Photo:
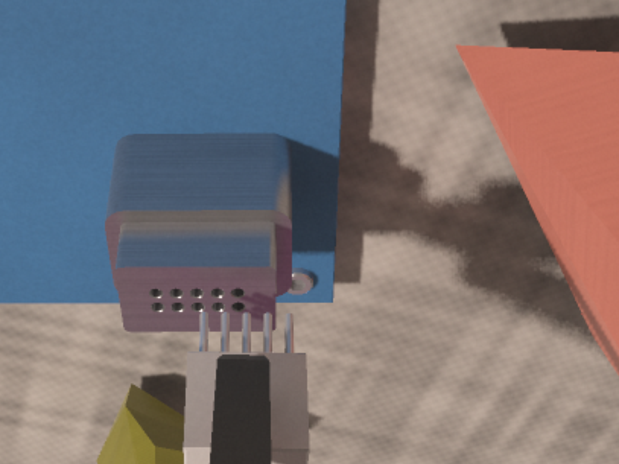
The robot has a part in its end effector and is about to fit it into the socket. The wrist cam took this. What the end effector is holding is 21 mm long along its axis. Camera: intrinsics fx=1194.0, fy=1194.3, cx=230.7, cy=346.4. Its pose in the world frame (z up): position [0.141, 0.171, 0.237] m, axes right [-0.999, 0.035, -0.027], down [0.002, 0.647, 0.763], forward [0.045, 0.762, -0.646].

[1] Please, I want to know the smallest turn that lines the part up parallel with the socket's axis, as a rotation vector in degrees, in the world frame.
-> [2, 1, 0]
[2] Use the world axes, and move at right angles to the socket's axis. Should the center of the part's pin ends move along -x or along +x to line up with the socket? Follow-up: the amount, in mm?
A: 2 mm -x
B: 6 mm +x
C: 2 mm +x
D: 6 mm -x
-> B
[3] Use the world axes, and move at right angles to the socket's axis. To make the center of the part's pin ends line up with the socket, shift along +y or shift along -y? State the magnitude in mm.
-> 1 mm +y
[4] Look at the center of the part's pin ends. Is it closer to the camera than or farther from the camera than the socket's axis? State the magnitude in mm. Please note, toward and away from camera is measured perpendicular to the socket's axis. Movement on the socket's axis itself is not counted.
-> 2 mm closer
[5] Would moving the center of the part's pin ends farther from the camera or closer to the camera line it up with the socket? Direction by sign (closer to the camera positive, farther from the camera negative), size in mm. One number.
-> -2
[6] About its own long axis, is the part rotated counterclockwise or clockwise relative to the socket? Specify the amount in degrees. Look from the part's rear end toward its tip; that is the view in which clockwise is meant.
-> 3° clockwise
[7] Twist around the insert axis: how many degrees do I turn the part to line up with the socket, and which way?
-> 3°, counterclockwise
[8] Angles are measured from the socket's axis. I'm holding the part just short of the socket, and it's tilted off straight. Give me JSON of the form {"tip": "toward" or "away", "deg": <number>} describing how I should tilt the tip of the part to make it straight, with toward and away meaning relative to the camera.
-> {"tip": "away", "deg": 2}
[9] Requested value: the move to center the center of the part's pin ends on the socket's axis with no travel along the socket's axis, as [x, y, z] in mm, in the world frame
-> [6.2, 1.4, 0.0]
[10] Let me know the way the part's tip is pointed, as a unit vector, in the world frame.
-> [0.01, -0.04, -1.00]
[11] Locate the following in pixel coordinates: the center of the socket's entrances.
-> (197, 300)
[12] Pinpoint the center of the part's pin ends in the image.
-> (246, 321)
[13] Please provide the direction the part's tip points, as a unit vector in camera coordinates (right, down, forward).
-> [0.01, -0.79, 0.62]
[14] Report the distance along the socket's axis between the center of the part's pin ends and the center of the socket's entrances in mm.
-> 5 mm
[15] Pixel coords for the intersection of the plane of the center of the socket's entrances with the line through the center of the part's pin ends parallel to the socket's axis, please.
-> (247, 292)
